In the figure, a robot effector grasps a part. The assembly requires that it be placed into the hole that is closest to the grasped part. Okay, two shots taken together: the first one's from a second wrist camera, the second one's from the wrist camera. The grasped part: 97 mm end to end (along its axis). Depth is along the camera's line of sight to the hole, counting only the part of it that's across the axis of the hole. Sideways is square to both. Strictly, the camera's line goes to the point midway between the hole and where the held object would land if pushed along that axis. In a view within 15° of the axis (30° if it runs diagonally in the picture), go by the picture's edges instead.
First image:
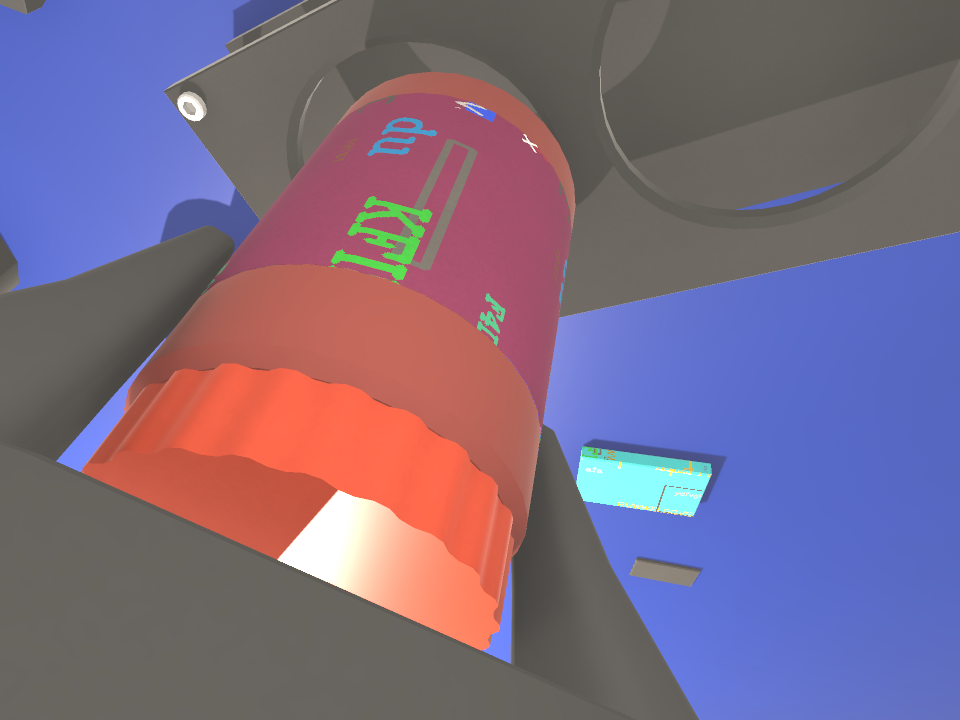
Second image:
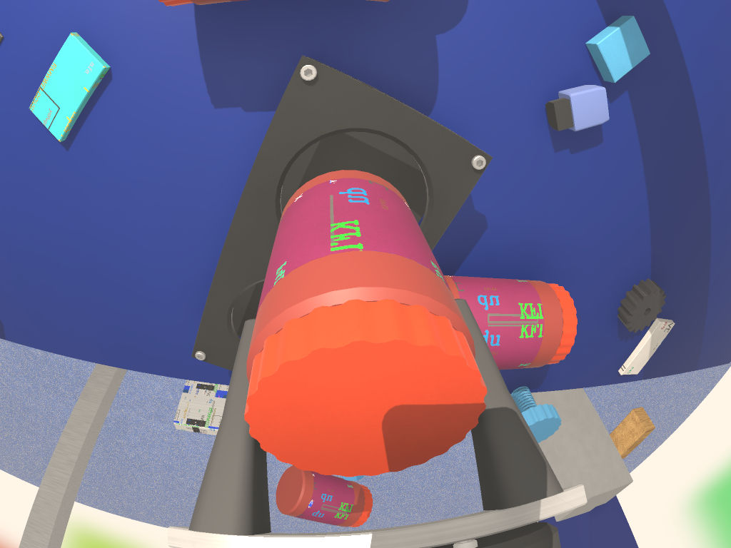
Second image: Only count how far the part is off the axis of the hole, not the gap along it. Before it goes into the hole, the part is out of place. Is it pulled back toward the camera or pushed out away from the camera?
Pushed out
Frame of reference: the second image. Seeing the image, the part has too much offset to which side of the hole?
The left
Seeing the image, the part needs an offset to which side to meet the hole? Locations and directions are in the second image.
The right
